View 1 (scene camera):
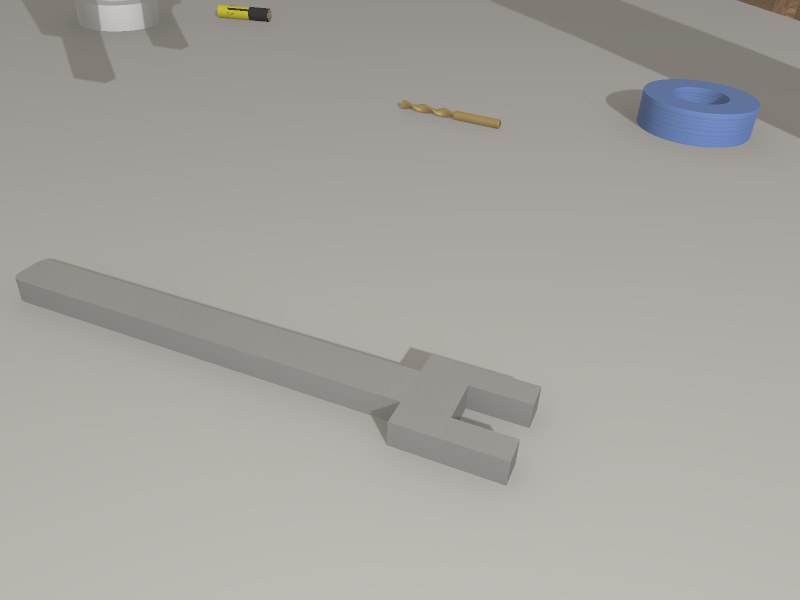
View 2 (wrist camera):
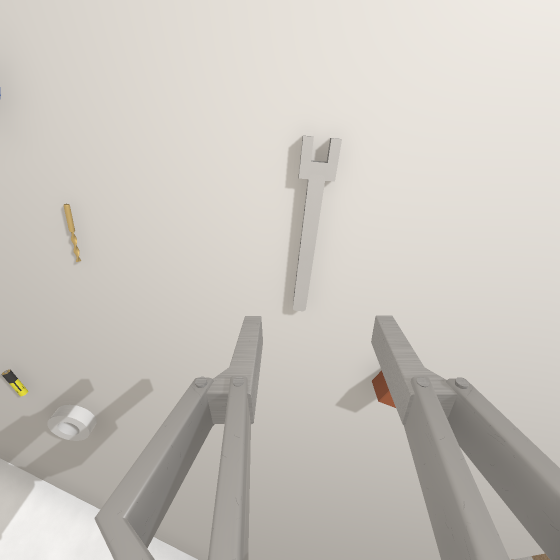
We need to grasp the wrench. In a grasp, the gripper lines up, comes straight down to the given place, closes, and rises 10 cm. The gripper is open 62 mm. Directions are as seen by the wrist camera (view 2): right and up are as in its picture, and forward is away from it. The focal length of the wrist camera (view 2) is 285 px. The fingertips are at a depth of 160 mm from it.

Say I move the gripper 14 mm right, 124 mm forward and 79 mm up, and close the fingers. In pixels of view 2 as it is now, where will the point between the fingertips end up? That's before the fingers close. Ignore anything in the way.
[315, 228]

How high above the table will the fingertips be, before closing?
5 mm

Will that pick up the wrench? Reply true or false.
true
